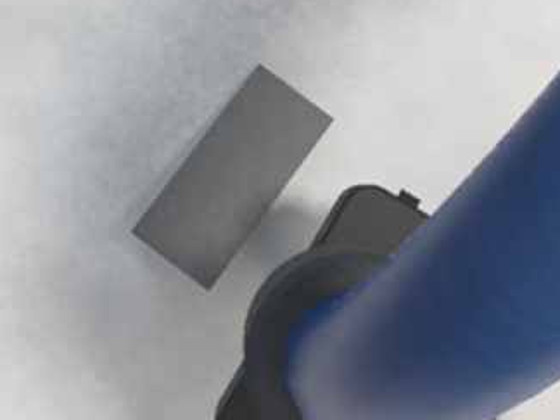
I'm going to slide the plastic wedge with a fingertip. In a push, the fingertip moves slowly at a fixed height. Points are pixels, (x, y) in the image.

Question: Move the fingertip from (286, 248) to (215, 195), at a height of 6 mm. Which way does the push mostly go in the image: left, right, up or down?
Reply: left

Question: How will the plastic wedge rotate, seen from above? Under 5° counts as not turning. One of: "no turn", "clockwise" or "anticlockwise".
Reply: no turn
